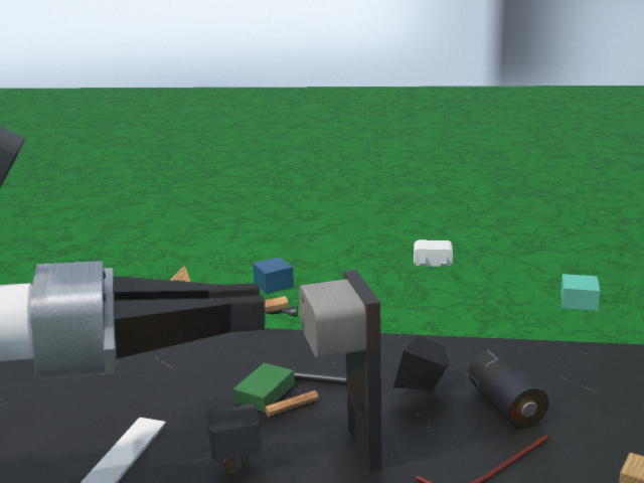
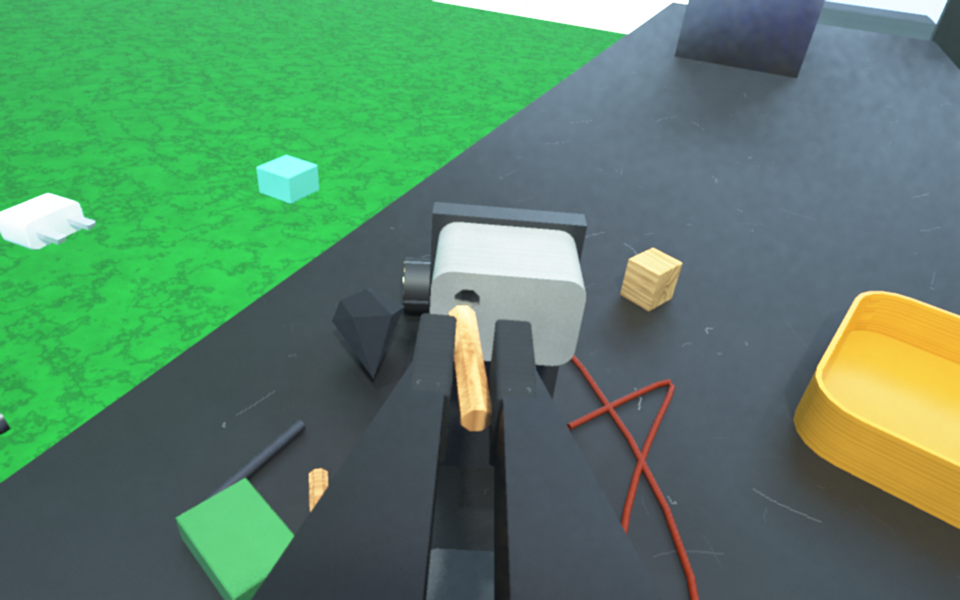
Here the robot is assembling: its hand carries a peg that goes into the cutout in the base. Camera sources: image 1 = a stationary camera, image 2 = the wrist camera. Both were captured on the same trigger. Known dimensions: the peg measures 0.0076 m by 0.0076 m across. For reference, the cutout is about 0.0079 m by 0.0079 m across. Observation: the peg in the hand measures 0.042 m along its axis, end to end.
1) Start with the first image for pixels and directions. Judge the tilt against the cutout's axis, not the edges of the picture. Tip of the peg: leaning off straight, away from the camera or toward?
Away

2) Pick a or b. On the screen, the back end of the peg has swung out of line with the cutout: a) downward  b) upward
a

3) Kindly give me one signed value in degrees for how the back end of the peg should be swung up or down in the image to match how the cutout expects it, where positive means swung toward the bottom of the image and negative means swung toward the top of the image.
-3°
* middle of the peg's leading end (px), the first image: x=286, y=302
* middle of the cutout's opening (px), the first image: x=303, y=303
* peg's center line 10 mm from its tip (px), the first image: x=272, y=305
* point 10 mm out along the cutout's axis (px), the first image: x=288, y=305
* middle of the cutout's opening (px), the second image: x=467, y=300
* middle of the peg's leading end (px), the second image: x=461, y=316
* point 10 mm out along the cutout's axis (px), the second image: x=465, y=319
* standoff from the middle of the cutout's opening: 11 mm
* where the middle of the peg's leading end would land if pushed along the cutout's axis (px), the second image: x=462, y=295
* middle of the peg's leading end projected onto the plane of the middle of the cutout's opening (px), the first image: x=302, y=300

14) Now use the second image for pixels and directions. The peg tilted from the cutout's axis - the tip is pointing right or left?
left

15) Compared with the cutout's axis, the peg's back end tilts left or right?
right
